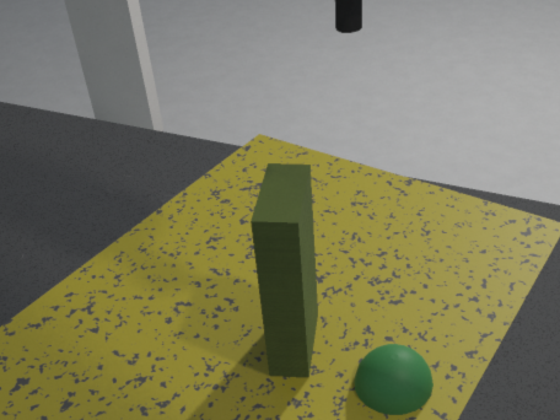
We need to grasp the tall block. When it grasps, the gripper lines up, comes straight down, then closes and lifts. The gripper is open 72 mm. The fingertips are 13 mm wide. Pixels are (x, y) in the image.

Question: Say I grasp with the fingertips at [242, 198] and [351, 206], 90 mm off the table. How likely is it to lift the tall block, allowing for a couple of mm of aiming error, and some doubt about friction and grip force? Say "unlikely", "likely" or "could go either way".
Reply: could go either way
